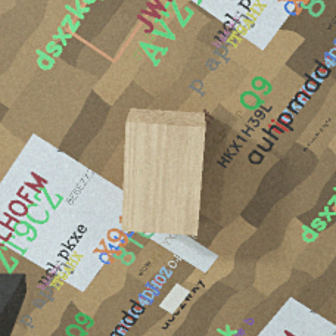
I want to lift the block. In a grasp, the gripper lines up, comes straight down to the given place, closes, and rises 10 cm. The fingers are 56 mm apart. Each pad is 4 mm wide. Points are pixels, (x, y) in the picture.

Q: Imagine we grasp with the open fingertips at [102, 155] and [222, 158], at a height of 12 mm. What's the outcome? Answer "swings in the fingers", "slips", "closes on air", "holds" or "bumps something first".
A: holds
